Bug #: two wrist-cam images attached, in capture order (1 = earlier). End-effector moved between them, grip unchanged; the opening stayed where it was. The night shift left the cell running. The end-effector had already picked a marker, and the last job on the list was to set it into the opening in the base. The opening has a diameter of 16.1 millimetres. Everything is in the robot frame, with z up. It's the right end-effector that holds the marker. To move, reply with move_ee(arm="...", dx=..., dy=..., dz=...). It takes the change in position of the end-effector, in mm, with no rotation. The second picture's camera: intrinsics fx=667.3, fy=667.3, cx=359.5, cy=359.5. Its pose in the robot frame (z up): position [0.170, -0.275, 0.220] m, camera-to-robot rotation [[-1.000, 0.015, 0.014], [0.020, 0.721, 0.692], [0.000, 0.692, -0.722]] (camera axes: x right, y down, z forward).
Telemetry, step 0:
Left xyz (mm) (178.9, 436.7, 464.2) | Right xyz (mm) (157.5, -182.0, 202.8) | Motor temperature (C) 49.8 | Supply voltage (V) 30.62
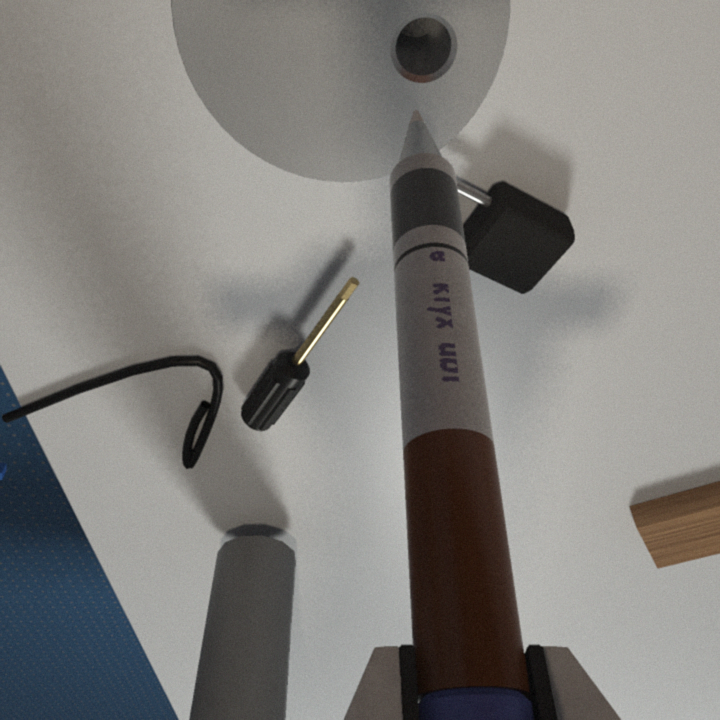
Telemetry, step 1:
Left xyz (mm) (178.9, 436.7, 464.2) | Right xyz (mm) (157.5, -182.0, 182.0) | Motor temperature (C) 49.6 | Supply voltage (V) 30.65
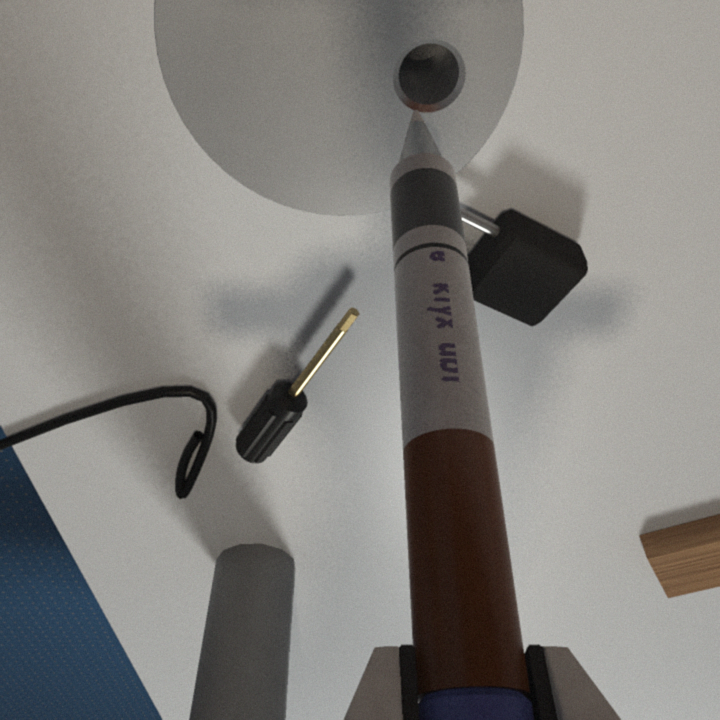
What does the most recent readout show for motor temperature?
49.6 C

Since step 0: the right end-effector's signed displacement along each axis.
(0.0, 0.0, -20.8)

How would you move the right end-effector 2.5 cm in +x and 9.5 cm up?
move_ee(arm="right", dx=25.0, dy=0.0, dz=95.0)

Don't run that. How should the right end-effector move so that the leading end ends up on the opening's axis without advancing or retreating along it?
move_ee(arm="right", dx=-4.4, dy=-2.4, dz=0.0)
